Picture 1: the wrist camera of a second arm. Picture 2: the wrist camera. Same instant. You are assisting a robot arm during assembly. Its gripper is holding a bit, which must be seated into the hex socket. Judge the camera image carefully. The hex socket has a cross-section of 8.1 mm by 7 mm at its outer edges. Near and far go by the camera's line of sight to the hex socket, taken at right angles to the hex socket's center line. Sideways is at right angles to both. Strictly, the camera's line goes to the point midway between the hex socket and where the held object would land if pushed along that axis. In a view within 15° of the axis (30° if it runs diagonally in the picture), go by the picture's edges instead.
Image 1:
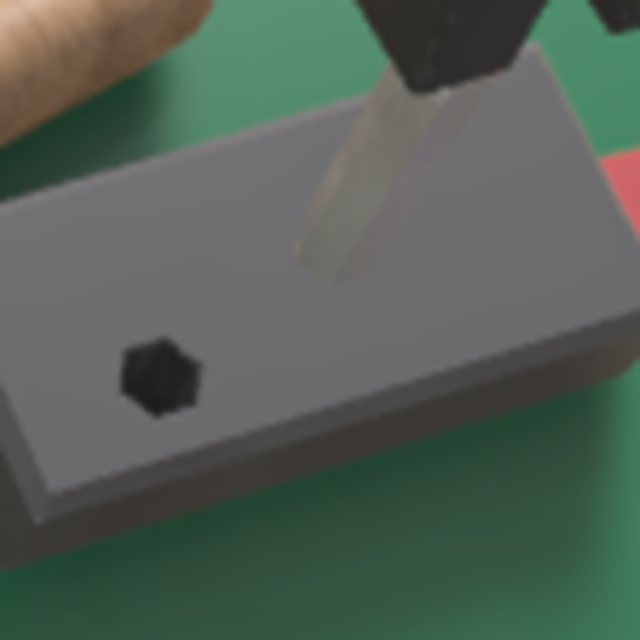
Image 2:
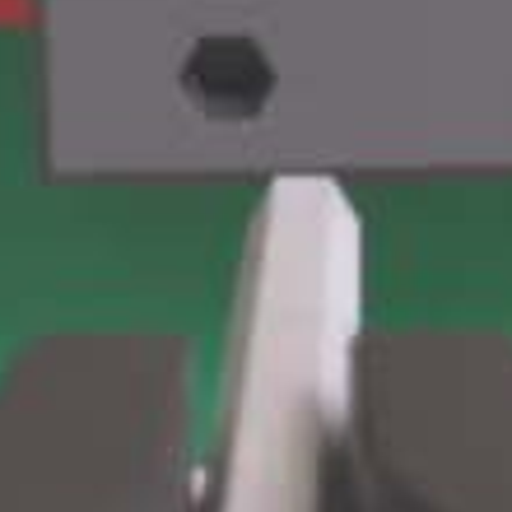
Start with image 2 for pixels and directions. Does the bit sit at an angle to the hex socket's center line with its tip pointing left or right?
Right

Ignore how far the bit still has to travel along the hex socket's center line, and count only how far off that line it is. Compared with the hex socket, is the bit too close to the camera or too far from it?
Too far

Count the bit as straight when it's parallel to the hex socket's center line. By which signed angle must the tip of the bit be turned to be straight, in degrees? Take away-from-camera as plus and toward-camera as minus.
-2.7°

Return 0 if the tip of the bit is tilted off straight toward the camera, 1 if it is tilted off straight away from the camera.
1

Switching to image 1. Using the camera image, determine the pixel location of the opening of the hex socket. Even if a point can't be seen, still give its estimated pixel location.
[160, 378]

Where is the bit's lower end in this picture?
[333, 249]

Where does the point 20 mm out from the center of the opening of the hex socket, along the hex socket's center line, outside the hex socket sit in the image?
[234, 277]

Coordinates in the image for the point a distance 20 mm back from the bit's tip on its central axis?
[409, 122]

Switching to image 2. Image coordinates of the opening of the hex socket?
[225, 81]

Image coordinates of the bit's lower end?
[303, 219]

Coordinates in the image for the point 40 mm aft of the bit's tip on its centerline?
[282, 452]

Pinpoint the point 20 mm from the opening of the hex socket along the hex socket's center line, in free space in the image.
[224, 154]

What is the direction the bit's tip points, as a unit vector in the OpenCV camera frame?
[0.04, -0.17, 0.98]

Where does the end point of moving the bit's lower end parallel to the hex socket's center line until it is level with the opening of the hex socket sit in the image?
[292, 112]

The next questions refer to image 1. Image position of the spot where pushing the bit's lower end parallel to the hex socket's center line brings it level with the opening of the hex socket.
[225, 386]
